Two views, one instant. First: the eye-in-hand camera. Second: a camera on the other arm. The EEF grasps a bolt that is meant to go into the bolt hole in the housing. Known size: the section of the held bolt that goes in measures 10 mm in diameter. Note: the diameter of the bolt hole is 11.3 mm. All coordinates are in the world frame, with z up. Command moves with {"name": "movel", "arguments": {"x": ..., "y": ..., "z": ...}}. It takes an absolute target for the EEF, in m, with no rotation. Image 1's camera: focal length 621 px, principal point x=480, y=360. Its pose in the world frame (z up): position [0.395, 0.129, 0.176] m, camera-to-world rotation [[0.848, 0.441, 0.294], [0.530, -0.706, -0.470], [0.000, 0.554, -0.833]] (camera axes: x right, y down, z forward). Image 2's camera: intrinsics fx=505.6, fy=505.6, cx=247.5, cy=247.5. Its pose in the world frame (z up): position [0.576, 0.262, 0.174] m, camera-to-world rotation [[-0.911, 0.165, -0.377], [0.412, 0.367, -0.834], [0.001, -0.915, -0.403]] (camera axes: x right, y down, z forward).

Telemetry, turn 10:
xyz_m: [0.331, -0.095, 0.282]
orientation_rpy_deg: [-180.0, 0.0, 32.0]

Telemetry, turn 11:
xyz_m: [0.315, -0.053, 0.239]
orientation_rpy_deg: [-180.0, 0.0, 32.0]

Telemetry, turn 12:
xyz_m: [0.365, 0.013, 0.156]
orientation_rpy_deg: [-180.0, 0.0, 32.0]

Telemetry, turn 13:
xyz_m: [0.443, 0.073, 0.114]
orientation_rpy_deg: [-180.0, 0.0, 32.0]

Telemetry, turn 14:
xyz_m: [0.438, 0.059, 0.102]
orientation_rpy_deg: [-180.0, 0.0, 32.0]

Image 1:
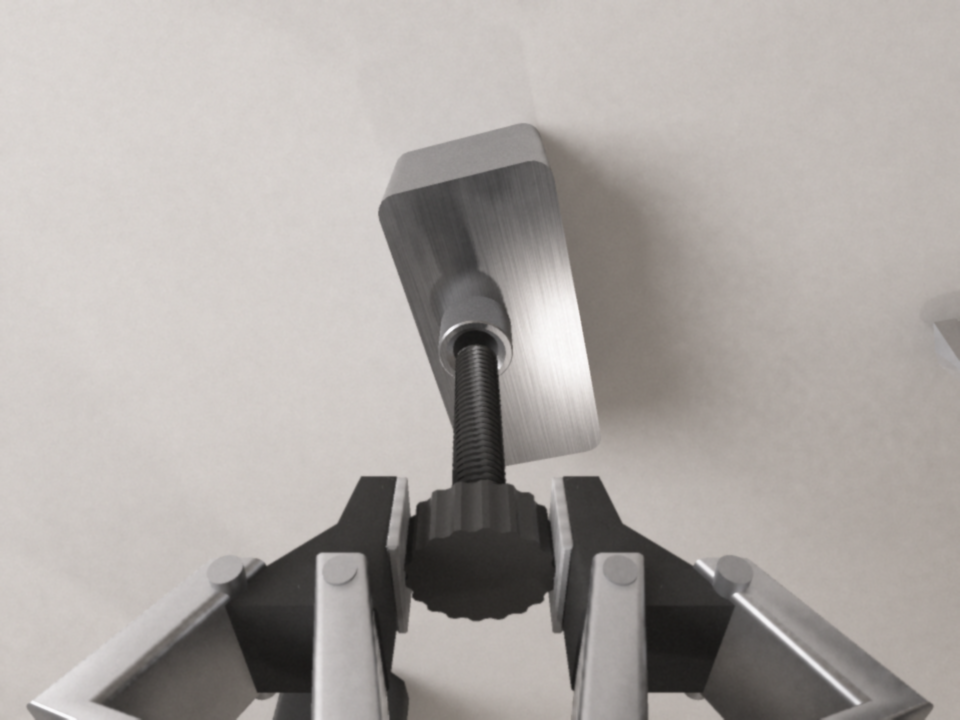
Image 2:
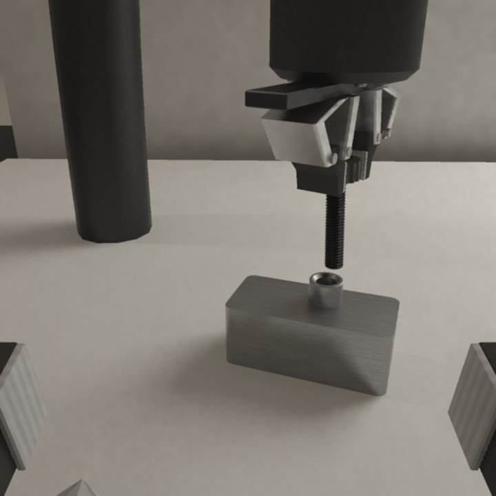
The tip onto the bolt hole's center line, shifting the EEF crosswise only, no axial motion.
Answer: {"name": "movel", "arguments": {"x": 0.440, "y": 0.056, "z": 0.102}}
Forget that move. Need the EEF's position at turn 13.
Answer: [0.443, 0.073, 0.114]
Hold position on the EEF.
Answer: {"name": "movel", "arguments": {"x": 0.438, "y": 0.059, "z": 0.102}}
